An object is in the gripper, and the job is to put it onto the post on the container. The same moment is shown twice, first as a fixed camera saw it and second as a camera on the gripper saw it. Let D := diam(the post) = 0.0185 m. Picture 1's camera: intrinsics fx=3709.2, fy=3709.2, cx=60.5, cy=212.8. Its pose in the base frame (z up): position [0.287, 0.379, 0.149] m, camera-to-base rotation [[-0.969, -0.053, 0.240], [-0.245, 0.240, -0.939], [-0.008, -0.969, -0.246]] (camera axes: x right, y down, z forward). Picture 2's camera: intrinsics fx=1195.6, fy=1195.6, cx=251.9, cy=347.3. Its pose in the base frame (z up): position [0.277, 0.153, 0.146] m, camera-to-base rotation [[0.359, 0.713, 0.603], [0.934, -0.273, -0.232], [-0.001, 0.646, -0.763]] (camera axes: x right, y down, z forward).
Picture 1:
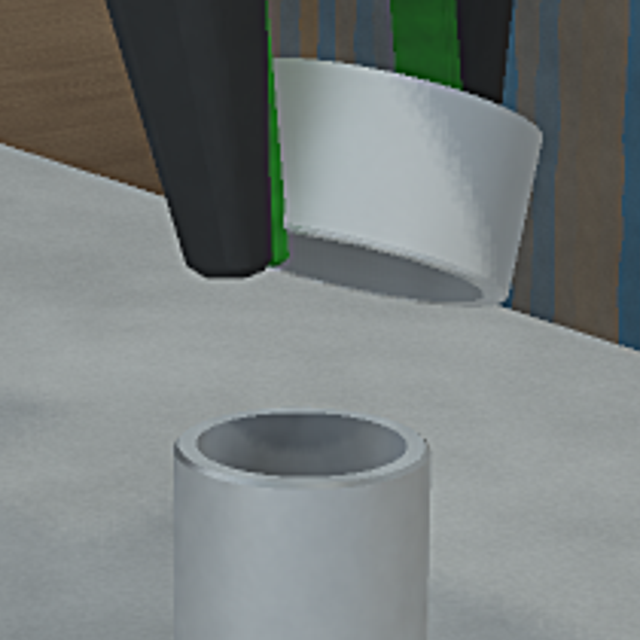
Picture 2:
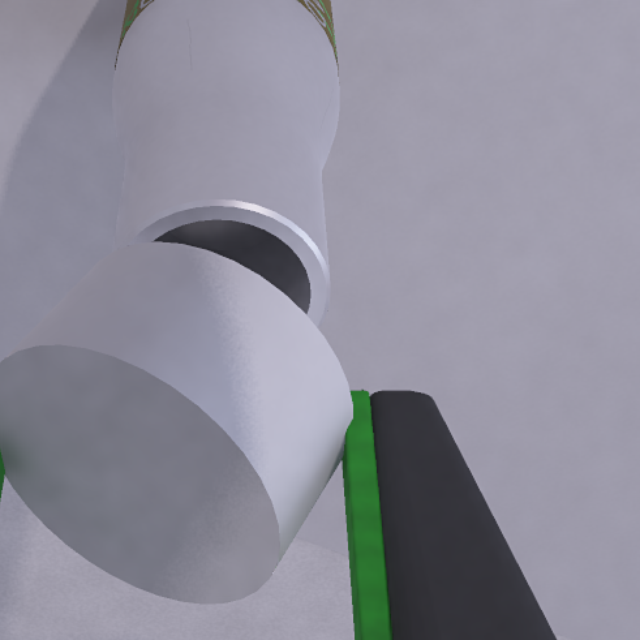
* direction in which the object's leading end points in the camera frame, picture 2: [0.45, -0.60, 0.66]

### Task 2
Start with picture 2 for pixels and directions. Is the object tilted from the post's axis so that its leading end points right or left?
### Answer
right

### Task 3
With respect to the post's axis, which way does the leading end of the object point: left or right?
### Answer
right
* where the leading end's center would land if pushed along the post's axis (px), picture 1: (347, 452)

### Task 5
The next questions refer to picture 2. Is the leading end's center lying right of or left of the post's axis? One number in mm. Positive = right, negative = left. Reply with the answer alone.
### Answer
0
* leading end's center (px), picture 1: (349, 266)
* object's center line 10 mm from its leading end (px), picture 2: (139, 464)
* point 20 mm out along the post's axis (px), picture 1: (303, 172)
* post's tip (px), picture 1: (301, 443)
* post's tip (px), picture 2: (219, 295)

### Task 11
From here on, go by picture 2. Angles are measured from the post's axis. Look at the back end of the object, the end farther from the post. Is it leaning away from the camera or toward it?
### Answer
Away
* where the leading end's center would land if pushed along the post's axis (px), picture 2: (215, 259)
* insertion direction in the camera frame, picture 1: [0.01, 0.97, 0.25]
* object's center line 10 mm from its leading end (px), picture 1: (380, 130)

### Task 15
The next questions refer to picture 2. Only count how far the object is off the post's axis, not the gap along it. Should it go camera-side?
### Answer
No.

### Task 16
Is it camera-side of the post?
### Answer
Yes.
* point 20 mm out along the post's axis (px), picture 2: (213, 471)
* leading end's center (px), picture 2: (211, 371)
